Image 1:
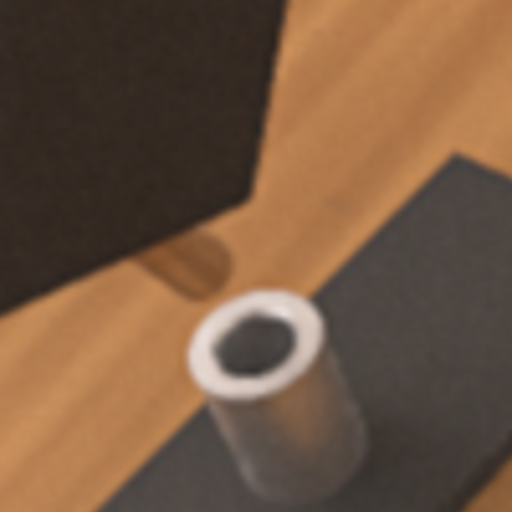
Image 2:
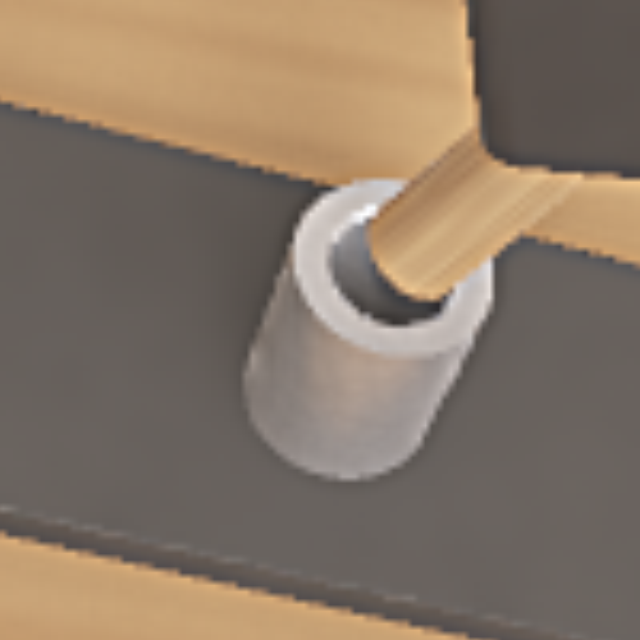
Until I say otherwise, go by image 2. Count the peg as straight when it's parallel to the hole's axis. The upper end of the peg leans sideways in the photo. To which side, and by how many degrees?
Right, 19°
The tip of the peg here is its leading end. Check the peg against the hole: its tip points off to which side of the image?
Left
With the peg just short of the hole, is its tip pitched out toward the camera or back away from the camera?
Out toward the camera
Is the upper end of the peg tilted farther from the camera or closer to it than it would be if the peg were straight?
farther
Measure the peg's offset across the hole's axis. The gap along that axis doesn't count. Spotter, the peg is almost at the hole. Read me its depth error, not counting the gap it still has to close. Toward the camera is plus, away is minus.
+2.8 mm
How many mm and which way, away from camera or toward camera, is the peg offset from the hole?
2.8 mm toward the camera.
